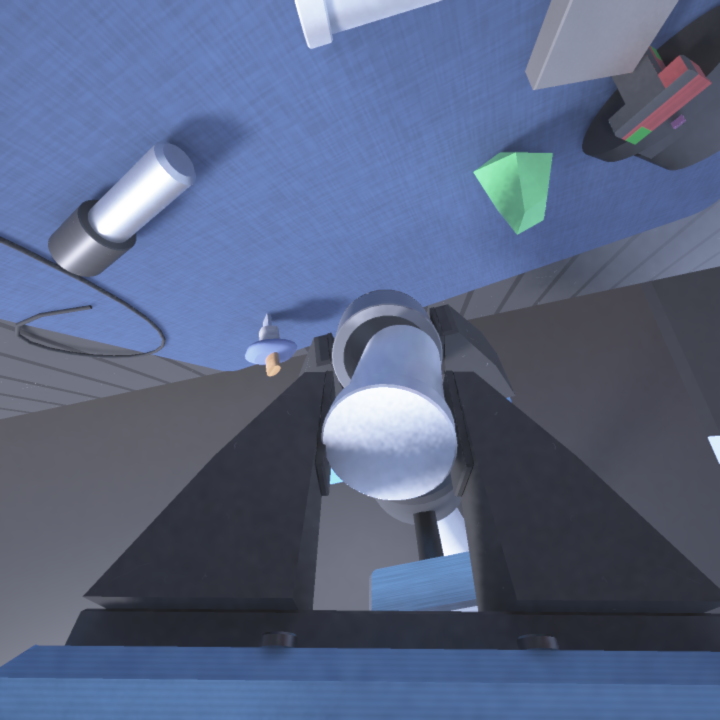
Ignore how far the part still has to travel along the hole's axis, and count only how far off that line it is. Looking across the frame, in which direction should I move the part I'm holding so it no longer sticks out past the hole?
To the left.

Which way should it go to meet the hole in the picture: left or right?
Left

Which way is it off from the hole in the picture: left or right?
Right

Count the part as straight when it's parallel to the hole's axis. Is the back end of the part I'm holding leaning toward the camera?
Yes.

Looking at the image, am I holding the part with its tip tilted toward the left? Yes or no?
No

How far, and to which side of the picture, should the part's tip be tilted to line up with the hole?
8° to the left
